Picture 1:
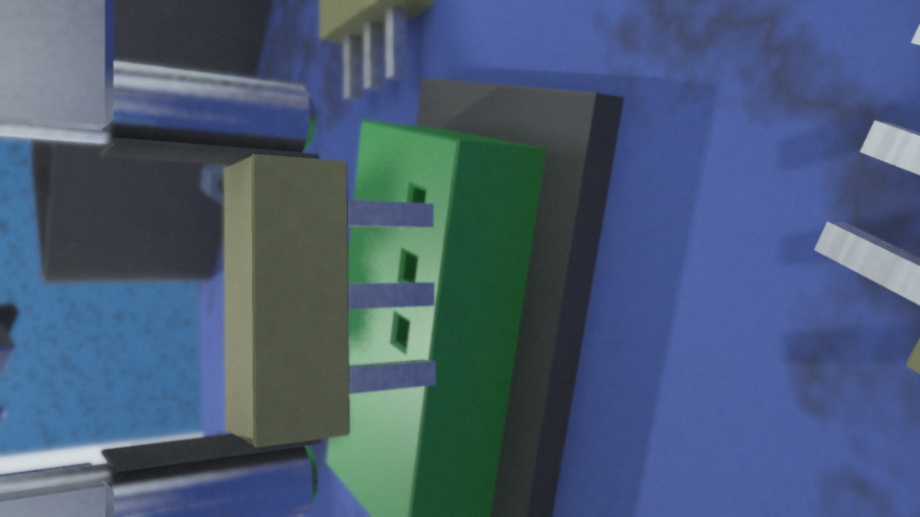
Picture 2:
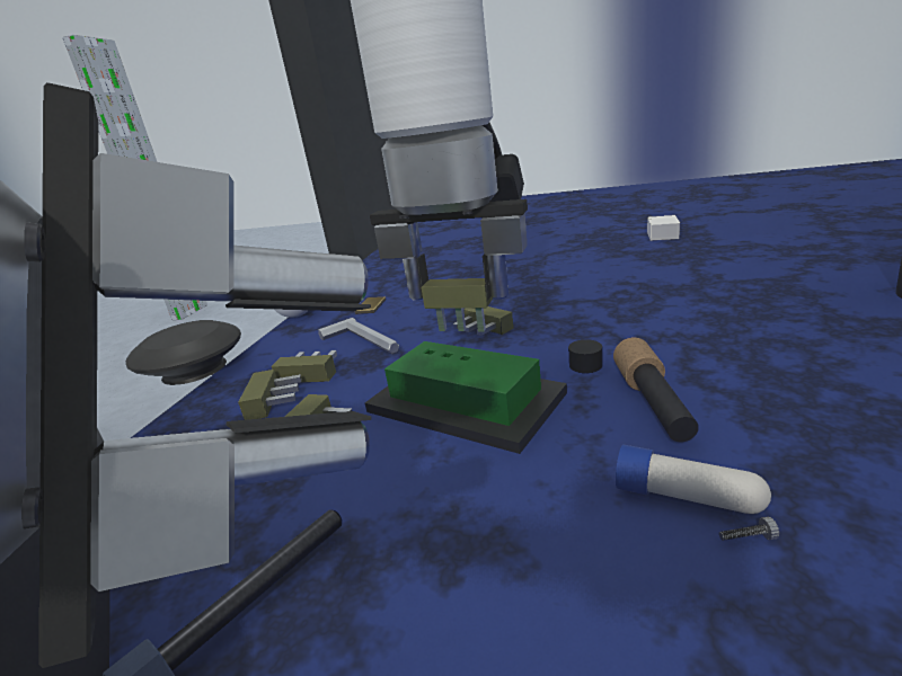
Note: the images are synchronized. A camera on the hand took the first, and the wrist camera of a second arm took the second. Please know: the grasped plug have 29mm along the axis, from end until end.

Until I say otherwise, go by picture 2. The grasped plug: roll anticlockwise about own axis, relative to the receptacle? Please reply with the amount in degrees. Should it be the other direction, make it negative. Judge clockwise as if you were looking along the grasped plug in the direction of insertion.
15

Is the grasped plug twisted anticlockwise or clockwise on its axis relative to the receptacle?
anticlockwise

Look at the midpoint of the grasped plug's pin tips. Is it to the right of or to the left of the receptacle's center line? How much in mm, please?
right, 10.6 mm

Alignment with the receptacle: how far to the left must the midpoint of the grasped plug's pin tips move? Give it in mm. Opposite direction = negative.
10.6

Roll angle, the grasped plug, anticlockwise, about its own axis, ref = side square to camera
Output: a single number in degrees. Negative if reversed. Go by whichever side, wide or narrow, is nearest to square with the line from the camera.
-20

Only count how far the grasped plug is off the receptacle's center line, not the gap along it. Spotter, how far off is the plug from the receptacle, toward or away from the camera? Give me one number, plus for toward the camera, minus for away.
-15.7 mm
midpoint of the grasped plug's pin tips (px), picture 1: (428, 293)
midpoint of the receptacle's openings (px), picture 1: (407, 268)
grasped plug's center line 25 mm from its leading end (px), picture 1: (270, 298)
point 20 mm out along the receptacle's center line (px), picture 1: (301, 269)
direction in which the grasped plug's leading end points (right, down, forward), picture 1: [0.84, 0.00, 0.54]
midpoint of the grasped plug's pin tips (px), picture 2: (462, 330)
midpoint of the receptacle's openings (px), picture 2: (447, 354)
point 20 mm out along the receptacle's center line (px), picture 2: (442, 321)
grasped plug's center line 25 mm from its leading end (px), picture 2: (456, 289)
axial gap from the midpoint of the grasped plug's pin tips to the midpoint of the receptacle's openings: 6.6 mm
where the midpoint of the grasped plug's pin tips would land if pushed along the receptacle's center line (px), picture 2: (463, 340)
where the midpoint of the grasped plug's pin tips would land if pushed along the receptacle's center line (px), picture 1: (464, 292)
